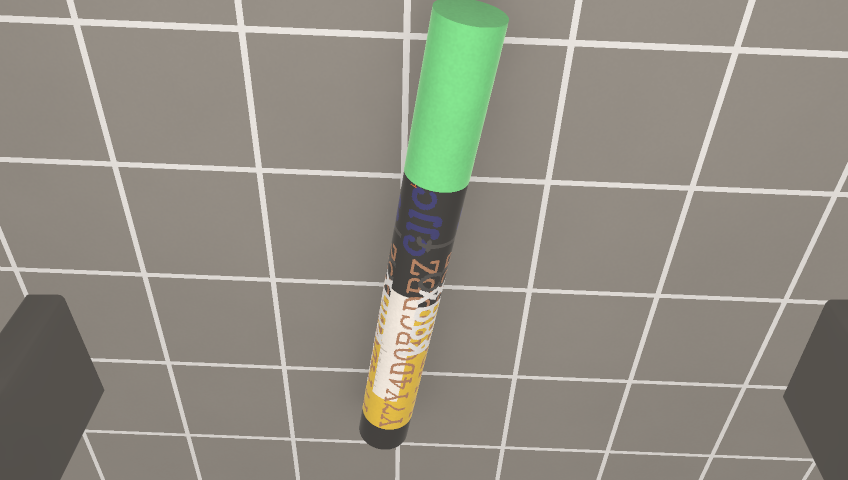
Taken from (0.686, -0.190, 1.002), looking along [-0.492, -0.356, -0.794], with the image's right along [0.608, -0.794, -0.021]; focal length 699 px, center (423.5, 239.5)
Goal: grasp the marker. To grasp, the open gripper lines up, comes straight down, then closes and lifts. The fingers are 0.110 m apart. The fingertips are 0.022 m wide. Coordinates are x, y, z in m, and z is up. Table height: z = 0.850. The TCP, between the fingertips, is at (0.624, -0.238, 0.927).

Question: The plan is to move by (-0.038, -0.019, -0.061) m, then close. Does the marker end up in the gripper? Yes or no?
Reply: No

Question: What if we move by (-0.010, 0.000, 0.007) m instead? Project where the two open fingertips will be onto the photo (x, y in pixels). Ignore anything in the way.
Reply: (43, 415) and (765, 422)

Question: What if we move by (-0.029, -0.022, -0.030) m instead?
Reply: (188, 363) and (690, 368)
